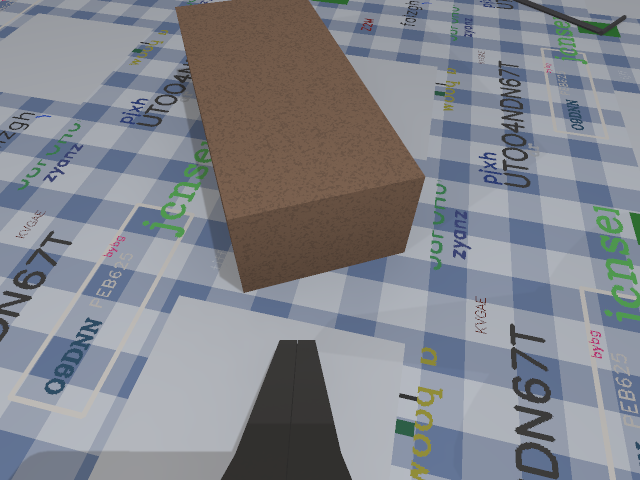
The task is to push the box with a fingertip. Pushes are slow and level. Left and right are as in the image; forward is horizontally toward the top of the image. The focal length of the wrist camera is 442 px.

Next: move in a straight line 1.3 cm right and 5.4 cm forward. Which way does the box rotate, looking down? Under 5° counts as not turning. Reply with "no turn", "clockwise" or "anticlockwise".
anticlockwise

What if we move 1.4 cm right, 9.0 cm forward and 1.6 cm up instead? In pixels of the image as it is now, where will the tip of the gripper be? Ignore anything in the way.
(339, 113)

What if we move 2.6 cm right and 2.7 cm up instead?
(401, 300)

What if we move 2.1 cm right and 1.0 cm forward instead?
(368, 317)

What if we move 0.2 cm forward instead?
(297, 341)
